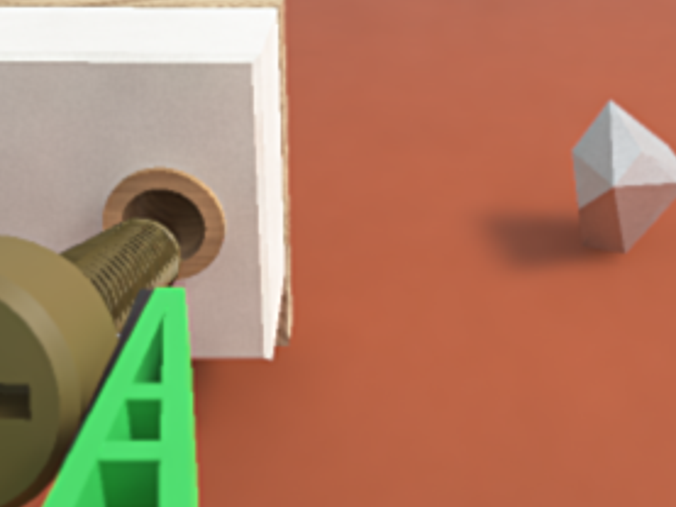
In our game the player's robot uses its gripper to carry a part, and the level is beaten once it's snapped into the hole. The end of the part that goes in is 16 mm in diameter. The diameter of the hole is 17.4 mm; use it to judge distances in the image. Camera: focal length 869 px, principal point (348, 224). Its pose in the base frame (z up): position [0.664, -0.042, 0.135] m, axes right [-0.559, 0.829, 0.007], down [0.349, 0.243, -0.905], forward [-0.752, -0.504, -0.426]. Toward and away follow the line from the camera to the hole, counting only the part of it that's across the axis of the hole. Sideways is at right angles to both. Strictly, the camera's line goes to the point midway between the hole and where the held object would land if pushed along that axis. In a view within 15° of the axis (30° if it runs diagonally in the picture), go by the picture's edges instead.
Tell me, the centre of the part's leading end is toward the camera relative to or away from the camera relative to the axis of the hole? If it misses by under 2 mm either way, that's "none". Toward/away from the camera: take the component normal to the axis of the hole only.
none
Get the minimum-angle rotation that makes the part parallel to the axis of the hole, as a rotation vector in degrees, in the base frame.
[-9, 13, 4]
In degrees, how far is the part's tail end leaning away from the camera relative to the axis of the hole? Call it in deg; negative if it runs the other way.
-12.5
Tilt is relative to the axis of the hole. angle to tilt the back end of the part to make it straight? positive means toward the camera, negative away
-12.5°
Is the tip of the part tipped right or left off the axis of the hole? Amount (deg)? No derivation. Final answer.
Right, 10.3°
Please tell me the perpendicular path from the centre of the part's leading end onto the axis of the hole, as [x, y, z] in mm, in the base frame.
[-0.6, 0.9, -0.6]
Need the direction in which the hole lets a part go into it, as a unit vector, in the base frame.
[-0.83, -0.56, 0.00]
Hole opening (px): (163, 227)
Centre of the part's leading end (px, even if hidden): (142, 258)
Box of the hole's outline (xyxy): [121, 188, 205, 264]
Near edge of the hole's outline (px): (179, 192)
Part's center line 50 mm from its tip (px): (30, 334)
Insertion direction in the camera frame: [0.00, -0.43, 0.90]
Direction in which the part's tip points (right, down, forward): [0.06, -0.16, 0.98]
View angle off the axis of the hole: 27.9°
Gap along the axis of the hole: 1.5 cm
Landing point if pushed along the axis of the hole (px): (157, 224)
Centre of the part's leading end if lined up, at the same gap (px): (148, 261)
